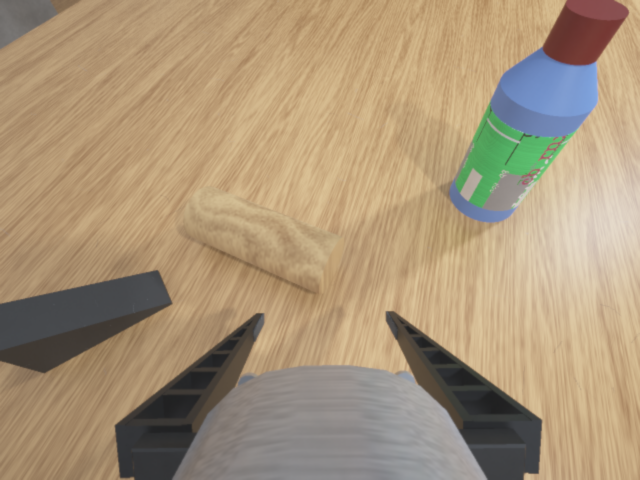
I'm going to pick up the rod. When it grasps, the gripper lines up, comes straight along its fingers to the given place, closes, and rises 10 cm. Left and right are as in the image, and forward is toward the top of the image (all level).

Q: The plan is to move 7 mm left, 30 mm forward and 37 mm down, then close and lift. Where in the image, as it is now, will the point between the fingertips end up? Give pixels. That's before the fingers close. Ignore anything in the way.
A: (314, 293)

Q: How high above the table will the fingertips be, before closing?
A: 12 mm

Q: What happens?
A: A finger catches its edge, and pushes it aside.
